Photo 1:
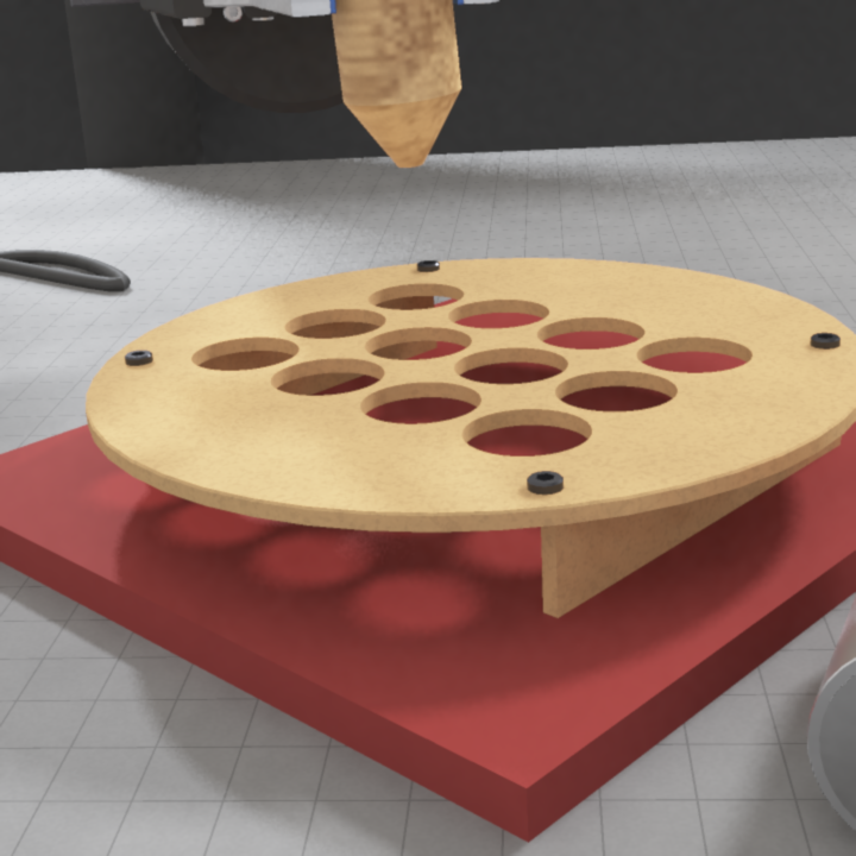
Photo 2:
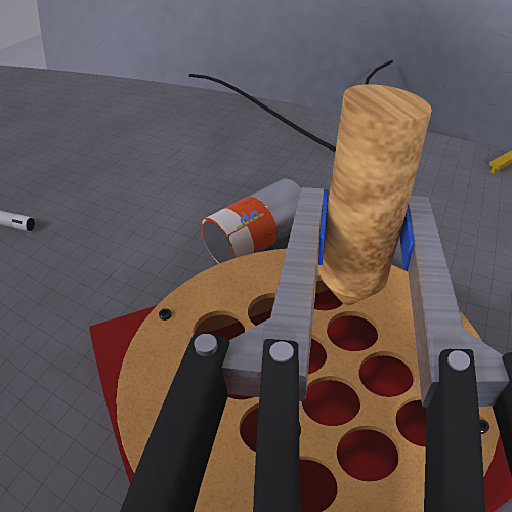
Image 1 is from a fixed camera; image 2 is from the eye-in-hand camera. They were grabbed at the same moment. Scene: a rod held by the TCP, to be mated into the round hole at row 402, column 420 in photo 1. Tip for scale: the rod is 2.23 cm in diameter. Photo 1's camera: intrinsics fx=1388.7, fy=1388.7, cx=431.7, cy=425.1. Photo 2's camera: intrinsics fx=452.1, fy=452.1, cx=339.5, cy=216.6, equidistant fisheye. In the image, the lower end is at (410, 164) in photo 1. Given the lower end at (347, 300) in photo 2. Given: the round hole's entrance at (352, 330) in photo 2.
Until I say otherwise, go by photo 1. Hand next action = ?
Tilt the rod's top 3° to the right, pivoting on its lower end. Shift the rod 0.9 mm to the left and 20.9 mm nearer to the camera. Then slide it straight in.
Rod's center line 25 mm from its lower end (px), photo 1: (394, 30)
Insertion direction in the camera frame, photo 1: [0.06, 0.93, 0.36]
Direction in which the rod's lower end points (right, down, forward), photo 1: [0.11, 0.92, 0.37]
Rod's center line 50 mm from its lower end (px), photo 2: (373, 174)
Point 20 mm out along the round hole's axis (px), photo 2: (357, 299)
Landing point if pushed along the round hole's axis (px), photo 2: (339, 367)
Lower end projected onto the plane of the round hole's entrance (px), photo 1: (423, 366)
